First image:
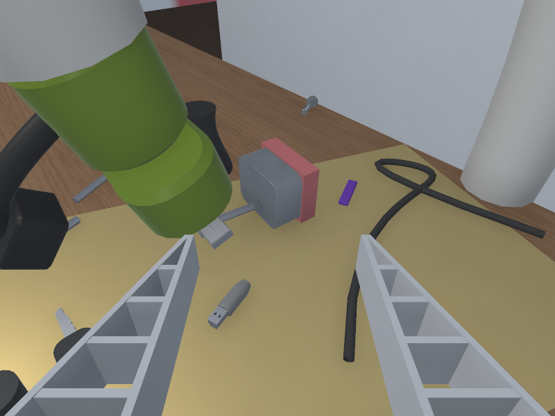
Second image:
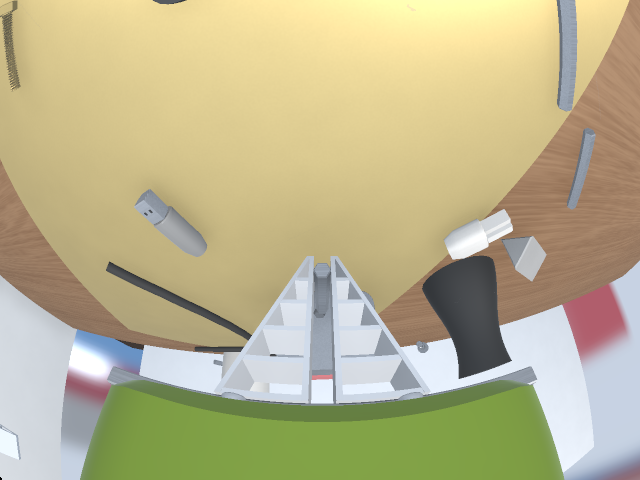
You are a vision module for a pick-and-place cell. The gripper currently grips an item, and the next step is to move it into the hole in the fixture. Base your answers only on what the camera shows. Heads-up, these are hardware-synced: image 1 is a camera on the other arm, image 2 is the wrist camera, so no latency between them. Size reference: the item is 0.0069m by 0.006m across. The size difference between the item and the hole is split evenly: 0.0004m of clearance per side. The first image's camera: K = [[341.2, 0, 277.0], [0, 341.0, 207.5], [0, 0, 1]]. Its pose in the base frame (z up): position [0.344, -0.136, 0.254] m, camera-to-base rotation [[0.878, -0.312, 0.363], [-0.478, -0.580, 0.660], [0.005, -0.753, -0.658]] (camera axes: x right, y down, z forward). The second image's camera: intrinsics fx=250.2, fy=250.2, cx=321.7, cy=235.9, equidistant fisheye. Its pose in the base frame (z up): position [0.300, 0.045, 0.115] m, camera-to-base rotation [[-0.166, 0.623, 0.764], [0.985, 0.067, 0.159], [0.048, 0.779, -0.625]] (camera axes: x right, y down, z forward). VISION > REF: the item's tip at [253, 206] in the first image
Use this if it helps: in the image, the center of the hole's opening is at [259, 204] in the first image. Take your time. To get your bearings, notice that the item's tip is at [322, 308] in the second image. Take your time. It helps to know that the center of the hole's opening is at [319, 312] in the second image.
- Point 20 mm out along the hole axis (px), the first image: [239, 213]
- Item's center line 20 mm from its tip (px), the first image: [233, 213]
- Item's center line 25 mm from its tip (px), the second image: [322, 295]
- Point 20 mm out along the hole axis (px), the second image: [321, 299]
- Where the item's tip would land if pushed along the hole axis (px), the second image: [321, 312]
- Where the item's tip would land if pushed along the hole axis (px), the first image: [259, 203]
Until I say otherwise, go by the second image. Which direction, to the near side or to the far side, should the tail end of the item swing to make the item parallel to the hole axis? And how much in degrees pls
Far side, 8 degrees
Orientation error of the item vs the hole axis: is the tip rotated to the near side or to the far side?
Far side
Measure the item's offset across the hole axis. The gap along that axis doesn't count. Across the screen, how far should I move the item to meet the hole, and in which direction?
1.1 mm to the left
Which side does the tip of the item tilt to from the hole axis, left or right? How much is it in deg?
Right, 2 degrees
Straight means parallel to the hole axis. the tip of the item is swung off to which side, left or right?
right
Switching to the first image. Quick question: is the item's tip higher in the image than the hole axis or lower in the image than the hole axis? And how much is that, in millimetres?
Higher, 0.8 mm
